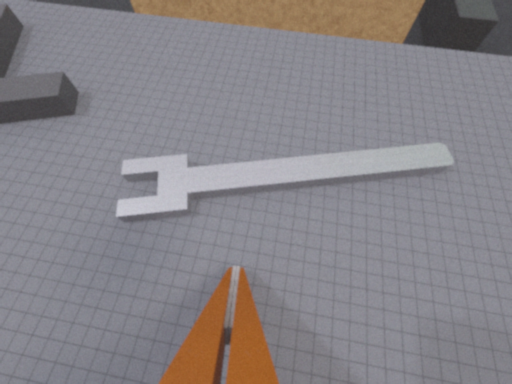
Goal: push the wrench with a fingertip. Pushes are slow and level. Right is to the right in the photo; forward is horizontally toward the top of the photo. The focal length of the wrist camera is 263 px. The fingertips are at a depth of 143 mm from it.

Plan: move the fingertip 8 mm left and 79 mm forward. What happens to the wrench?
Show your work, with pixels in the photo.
The push goes from [236, 273] to [229, 152].
In the photo, it goes mostly up.
The center of mass is at [275, 175].
The push's line passes left of the center of mass.
Pushing up, left of the center of mass, turns it clockwise.
Answer: It slides, and turns clockwise by about 15° (seen from above).

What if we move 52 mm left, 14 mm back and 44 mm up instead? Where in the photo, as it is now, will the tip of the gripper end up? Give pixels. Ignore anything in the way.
[86, 291]

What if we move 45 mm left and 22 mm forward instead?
[160, 233]
